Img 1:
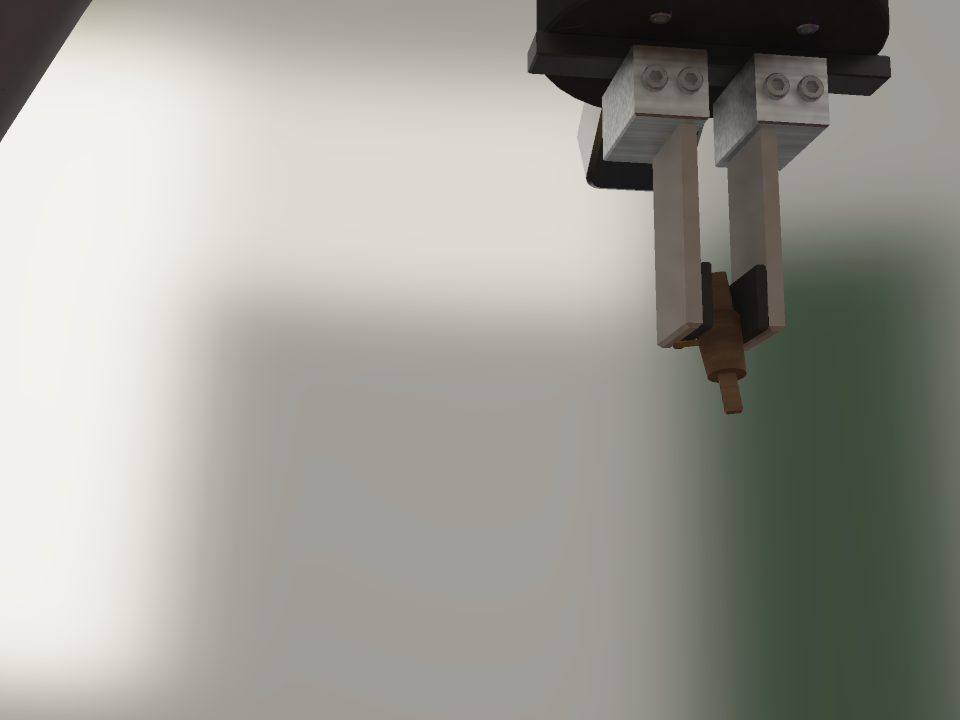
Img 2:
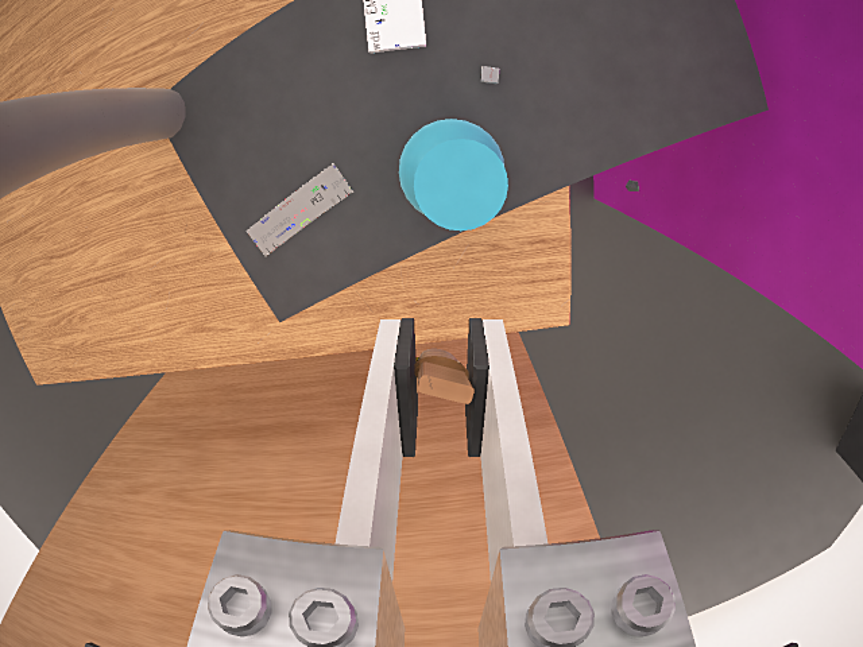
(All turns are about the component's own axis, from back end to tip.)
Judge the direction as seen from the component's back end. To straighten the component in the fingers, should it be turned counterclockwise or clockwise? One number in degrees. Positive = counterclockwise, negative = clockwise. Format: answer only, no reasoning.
15
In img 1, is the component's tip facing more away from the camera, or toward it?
toward
